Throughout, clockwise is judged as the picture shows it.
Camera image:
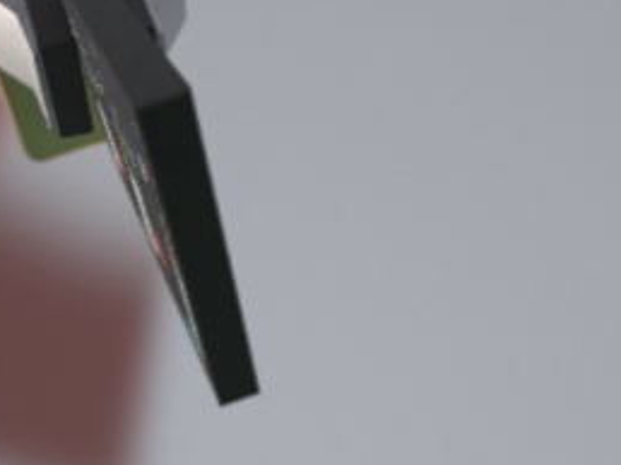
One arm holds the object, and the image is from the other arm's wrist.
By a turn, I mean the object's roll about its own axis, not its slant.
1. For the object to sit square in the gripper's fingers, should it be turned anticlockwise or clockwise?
Clockwise
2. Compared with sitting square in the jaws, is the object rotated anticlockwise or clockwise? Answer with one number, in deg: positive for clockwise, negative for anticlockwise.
-7
